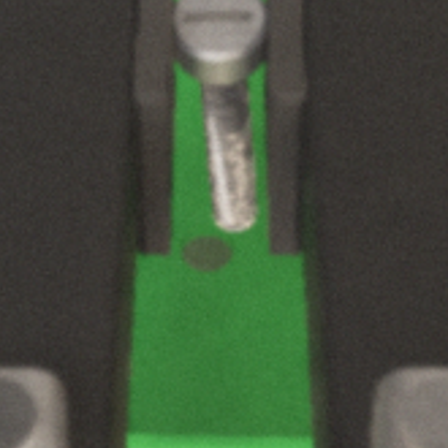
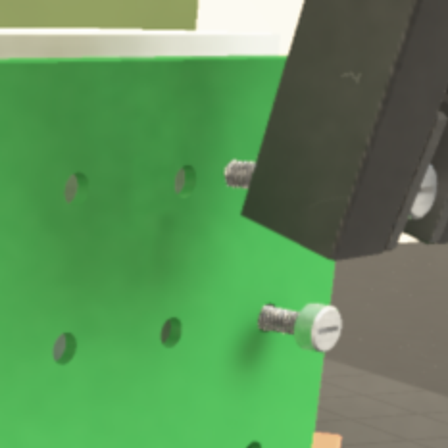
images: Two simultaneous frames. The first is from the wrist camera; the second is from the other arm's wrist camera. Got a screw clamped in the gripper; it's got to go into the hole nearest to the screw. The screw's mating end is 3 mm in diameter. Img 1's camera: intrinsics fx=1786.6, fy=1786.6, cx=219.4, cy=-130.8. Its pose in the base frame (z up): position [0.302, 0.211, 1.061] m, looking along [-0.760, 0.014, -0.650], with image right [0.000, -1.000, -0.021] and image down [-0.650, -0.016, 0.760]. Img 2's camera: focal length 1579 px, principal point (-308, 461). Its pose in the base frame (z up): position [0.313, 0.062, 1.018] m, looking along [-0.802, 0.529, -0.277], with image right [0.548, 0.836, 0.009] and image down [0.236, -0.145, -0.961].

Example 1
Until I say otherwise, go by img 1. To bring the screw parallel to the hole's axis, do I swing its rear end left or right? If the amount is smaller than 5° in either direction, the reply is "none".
none
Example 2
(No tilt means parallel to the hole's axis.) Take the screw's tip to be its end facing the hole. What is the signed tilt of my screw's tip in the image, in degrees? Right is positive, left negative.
3°
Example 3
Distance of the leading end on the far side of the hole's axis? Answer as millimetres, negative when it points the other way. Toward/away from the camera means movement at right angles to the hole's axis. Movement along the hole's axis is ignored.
-1.7
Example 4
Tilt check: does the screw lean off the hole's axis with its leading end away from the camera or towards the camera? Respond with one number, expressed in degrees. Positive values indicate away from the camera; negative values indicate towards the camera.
1
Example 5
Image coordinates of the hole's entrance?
(207, 247)
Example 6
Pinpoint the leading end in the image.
(234, 212)
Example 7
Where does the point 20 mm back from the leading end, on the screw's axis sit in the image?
(220, 43)
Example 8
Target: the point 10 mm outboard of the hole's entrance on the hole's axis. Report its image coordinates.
(206, 174)
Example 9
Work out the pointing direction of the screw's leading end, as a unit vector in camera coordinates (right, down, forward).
[0.05, 0.64, 0.77]
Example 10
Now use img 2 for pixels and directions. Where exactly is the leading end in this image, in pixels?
(231, 173)
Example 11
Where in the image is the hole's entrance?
(185, 181)
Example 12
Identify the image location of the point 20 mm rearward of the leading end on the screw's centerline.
(397, 188)
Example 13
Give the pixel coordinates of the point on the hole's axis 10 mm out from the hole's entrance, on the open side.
(256, 189)
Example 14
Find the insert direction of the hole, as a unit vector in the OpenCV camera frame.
[-0.55, -0.24, 0.80]
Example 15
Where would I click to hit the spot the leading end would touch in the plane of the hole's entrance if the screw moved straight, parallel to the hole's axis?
(175, 167)
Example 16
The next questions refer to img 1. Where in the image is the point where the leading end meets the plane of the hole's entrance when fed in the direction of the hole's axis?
(234, 269)
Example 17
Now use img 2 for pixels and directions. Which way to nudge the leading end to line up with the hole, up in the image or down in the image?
Down
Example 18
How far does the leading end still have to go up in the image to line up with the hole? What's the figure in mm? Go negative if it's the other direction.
-1.4
